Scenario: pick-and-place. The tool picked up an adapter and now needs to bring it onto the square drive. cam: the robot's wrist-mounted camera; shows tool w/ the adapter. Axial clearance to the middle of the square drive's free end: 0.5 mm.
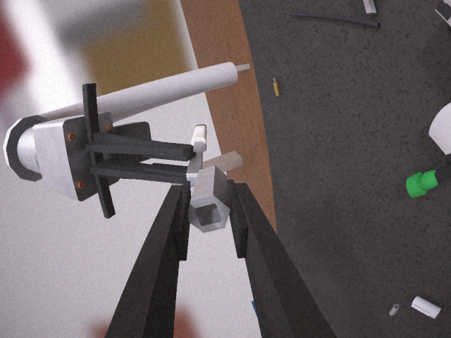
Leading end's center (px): (211, 180)
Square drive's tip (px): (193, 181)
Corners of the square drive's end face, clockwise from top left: (187, 175), (199, 175), (200, 186), (188, 187)
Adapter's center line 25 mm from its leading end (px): (208, 211)
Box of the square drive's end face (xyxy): [187, 175, 200, 187]
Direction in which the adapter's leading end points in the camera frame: [-0.02, -0.32, 0.95]
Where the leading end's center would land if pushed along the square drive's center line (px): (211, 179)

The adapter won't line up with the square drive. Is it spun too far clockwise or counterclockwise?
It's spun 16° too far counterclockwise.

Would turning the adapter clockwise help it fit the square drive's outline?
Yes.

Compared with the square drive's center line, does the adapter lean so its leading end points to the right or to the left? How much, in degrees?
Right, 4°

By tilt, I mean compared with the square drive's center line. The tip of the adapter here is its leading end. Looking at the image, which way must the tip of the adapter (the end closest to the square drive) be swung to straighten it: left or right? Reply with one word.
left

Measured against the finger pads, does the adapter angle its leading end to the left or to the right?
Right

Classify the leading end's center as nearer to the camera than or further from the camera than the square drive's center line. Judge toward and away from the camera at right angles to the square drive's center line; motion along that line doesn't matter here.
Nearer

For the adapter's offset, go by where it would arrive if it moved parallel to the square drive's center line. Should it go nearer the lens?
No
